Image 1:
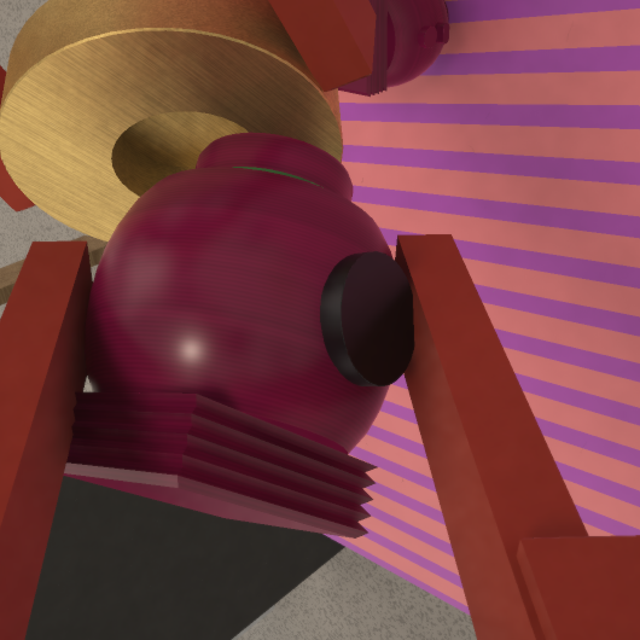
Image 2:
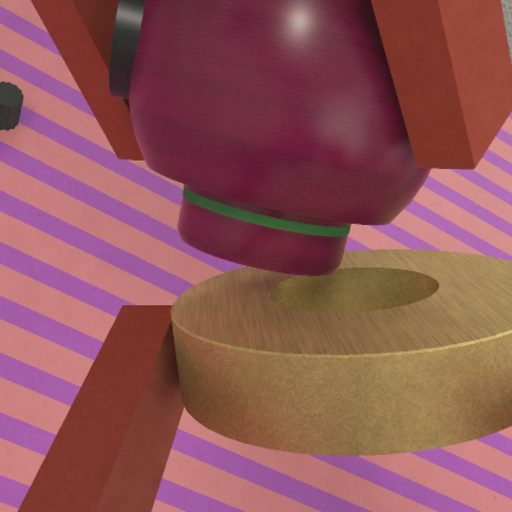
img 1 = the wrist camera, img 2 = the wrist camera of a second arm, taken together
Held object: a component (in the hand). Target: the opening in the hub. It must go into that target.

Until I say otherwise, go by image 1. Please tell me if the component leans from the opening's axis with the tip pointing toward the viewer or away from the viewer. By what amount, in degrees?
toward, 11°
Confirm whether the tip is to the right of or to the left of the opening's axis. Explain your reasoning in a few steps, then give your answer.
Tip at [276, 172], opening at [188, 164]
Gap along the axis ≈ 6.6 mm
Pushed straight in, it lands at [274, 146]
Its miss has a component of 86.5 px to the right
Scale that way ≈ 4.84 px/mm
Offset = 86.5 / 4.84 = 17.9 mm
=> right
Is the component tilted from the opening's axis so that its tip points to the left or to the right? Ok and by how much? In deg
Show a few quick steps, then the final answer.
Tip at [276, 172]
50 mm back along its center line: [224, 416]
If it were straight, that would be at [286, 405]
The difference has a component of 60.9 px to the left
At about 5.7 px/mm, that's 60.9 / 5.7 = 10.7 mm
Its tail end leans asin(10.7 / 50) = 12° that way, so its tip points to the right
=> right, 12°
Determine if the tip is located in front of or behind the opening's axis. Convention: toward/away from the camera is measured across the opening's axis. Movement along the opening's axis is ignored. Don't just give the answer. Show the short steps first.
Image 1: tip at [276, 172], opening at [188, 164]
Image 2: tip at [258, 251], opening at [353, 287]
Let g be the gap along the axis, d the offset away from image 1's camera, and s the offset to the right in image 1
s ≈ 17.9 mm
In image 1 it looks 1.1 mm out along the axis: 0.78 g + 0.63 d - 0.04 s = 1.1
In image 2 it looks 7.8 mm out along the axis: 0.97 g + 0.21 d + 0.14 s = 7.8
Solving: g = 6.6 mm, d = -5.3 mm
=> in front
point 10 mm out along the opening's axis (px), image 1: [187, 202]
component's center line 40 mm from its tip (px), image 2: [305, 35]
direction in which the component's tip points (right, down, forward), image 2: [-0.24, 0.93, 0.27]
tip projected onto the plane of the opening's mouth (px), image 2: [261, 285]
